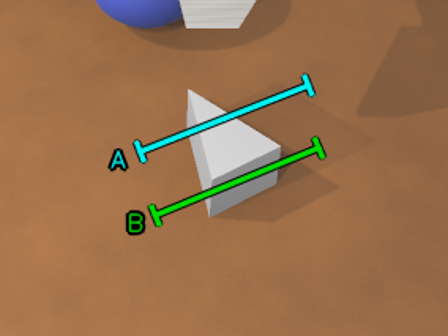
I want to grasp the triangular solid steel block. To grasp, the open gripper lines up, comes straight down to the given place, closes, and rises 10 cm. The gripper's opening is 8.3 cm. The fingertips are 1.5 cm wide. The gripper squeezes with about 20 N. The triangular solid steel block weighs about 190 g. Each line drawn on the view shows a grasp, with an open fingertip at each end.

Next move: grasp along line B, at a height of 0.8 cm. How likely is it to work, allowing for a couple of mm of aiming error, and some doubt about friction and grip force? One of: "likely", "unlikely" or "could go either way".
likely
